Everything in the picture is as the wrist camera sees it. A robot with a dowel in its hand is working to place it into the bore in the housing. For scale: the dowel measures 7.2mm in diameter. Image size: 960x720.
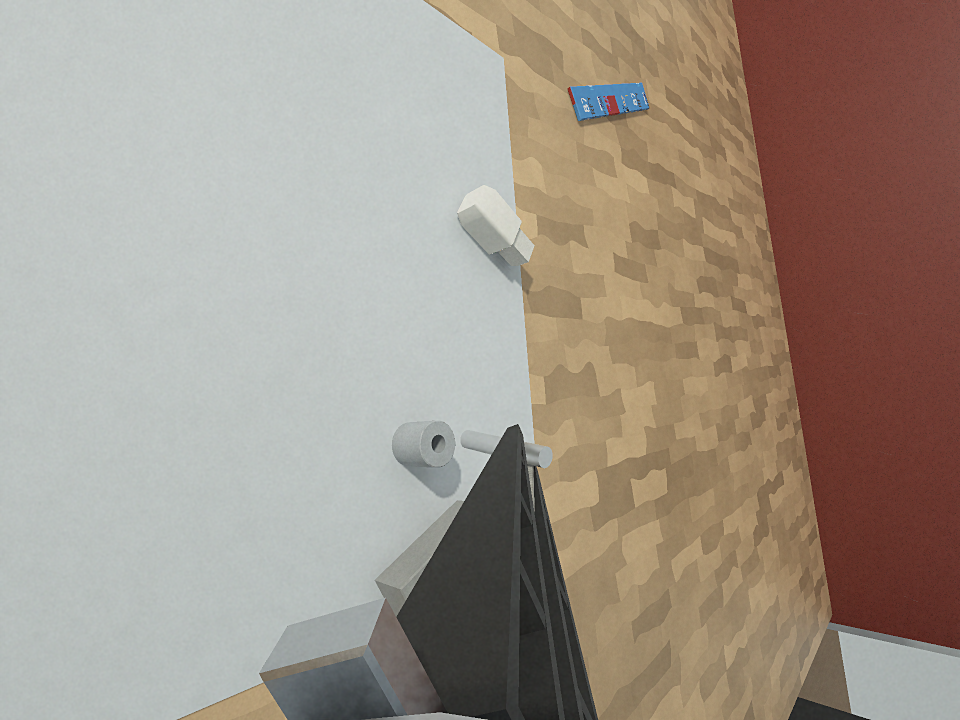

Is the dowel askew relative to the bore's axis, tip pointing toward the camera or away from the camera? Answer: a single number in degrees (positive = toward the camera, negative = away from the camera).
-1.8
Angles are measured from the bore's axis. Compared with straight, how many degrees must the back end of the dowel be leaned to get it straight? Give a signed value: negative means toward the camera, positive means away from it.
+1.8°
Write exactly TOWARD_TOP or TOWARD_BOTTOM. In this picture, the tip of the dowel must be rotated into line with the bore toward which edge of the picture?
TOWARD_BOTTOM
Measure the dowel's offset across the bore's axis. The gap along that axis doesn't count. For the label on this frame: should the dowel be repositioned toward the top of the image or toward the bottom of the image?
Bottom
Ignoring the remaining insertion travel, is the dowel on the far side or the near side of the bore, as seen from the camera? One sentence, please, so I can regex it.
It is on the far side.
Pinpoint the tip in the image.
[467, 439]
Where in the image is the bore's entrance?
[438, 443]
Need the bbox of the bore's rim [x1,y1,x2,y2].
[431, 434, 445, 453]
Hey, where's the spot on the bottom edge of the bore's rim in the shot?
[438, 453]
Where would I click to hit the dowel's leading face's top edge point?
[468, 429]
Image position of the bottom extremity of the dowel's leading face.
[466, 448]
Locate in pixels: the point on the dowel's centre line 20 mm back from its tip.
[503, 447]
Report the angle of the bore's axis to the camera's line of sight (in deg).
39.6
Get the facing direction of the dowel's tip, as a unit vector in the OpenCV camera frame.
[-0.67, -0.03, 0.74]
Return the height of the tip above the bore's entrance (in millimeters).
14.5
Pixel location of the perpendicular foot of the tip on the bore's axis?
[462, 443]
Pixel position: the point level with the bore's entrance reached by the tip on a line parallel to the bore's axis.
[443, 439]
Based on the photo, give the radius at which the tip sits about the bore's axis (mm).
3.1
